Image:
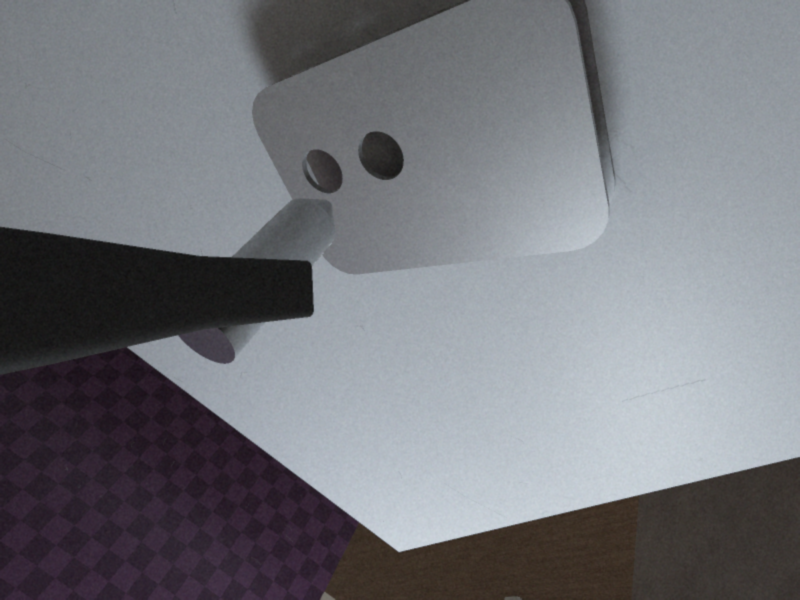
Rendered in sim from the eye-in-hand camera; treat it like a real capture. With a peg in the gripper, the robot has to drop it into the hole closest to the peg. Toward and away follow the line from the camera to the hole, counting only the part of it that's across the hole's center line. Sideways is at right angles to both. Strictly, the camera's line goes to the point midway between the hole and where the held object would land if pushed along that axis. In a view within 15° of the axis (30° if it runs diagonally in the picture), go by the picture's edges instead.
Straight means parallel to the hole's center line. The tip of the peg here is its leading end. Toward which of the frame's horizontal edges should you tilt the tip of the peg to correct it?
Toward the bottom edge

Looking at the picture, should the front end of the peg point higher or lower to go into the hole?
lower

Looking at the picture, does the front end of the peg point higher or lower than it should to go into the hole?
higher
